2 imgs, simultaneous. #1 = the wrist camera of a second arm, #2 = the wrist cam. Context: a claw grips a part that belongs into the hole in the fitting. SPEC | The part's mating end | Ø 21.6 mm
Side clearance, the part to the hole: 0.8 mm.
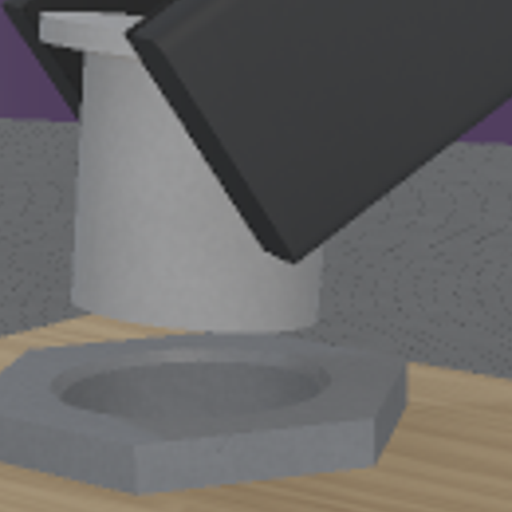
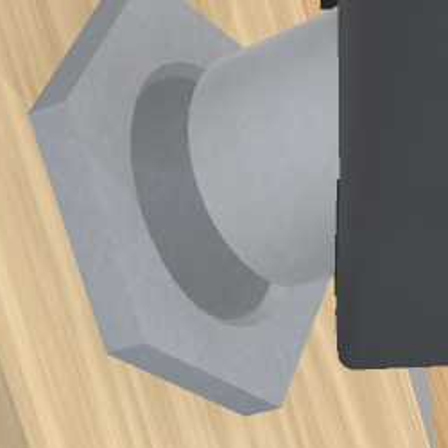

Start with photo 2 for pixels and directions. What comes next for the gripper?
Swing the part's back end 3 degrees down in the image and 6 degrees away from the camera, pivoting on its leading end. Shift the part 1 mm down in the image. Then guide it straight in.
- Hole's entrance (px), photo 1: (190, 381)
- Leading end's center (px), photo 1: (194, 309)
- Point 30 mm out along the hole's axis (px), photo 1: (177, 28)
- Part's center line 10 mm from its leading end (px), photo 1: (202, 192)
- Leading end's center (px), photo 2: (270, 171)
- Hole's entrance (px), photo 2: (215, 195)
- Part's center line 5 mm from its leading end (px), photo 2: (312, 155)
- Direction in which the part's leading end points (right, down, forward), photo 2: [-0.80, 0.17, 0.58]
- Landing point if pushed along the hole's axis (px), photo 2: (212, 190)
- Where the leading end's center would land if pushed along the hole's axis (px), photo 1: (197, 382)
